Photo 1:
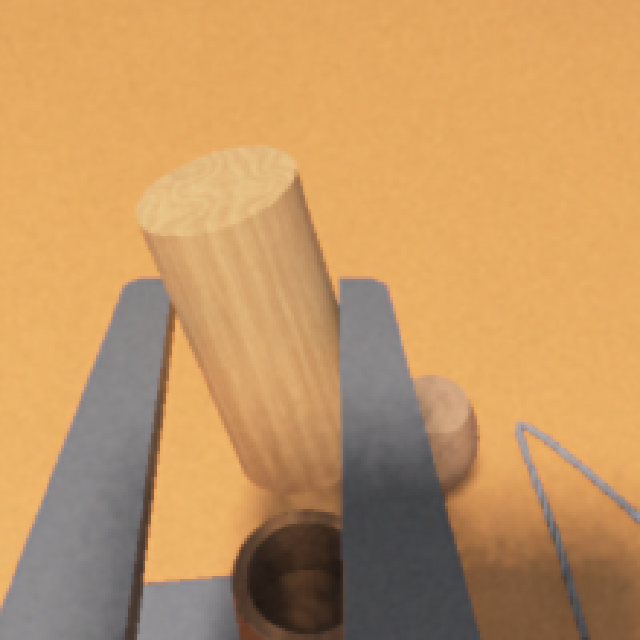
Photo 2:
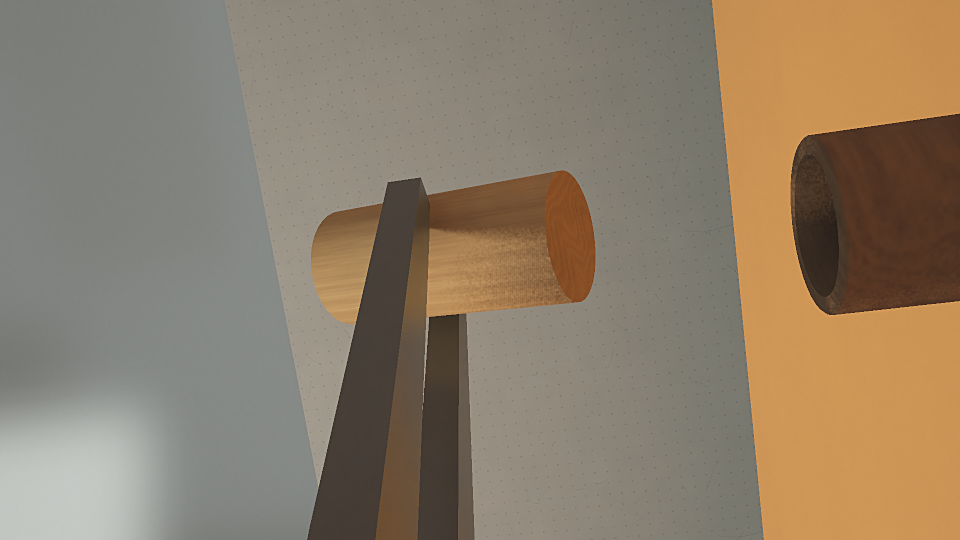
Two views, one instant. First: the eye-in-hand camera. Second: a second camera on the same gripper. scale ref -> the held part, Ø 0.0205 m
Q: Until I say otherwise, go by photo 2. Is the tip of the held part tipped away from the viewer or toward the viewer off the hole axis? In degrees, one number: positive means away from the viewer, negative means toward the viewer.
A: -20
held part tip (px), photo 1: [306, 441]
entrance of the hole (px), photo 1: [307, 575]
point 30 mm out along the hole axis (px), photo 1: [305, 482]
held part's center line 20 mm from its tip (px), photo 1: [268, 335]
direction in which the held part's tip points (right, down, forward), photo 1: [0.25, 0.78, 0.57]
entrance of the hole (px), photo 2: [814, 225]
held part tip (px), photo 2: [571, 236]
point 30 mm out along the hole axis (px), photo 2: [606, 252]
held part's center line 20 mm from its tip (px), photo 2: [459, 251]
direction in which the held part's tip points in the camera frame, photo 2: [0.88, -0.11, -0.47]
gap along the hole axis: 34.9 mm
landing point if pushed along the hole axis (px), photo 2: [807, 205]
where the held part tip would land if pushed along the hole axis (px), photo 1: [308, 554]
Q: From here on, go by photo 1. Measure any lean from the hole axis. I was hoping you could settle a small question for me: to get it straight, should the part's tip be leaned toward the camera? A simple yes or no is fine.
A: No
